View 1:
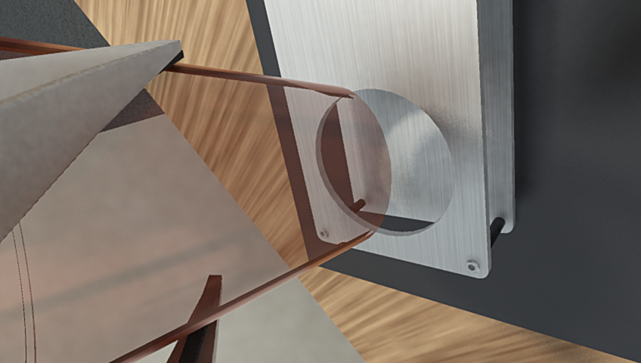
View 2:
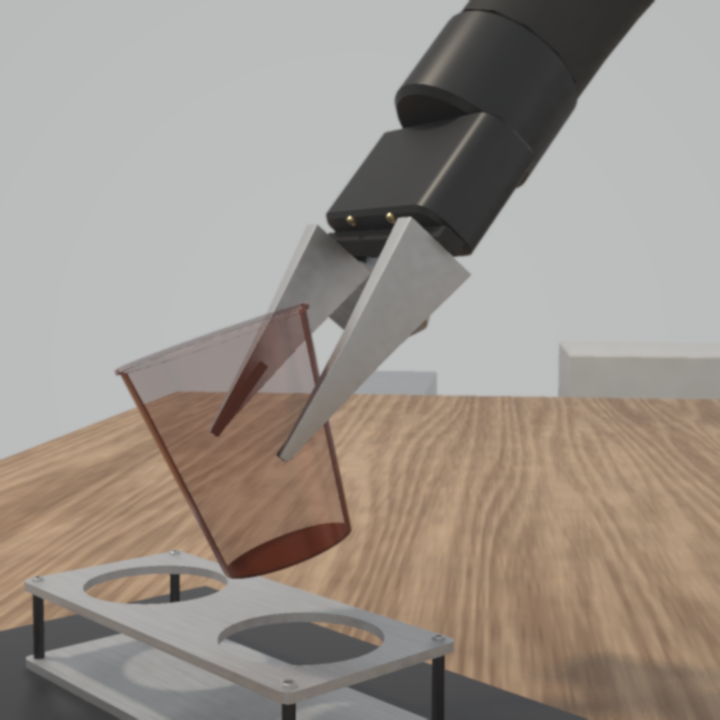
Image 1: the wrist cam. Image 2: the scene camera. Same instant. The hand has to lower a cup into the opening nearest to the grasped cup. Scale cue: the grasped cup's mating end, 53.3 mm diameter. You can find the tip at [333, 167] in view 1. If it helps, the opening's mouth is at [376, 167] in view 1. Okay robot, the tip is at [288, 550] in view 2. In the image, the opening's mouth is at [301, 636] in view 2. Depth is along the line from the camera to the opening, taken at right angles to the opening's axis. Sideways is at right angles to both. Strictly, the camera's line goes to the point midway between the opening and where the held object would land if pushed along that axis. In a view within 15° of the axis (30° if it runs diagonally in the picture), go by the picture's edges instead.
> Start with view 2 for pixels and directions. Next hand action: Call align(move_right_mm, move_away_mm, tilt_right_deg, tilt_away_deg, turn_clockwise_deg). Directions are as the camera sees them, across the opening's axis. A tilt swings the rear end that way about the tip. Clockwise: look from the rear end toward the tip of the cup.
align(4.9, -12.1, 19, 0, 0)
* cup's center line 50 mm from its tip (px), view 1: [182, 193]
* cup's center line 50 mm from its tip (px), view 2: [246, 432]
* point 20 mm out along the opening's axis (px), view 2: [301, 586]
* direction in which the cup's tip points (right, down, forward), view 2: [0.32, 0.94, 0.10]
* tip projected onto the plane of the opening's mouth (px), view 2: [288, 627]
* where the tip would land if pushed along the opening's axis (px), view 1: [380, 138]
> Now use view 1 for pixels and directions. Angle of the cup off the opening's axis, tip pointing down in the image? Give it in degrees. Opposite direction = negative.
18
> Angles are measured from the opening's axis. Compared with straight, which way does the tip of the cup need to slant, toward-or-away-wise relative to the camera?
Away from the camera
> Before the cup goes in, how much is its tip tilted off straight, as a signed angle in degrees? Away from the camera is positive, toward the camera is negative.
-7°
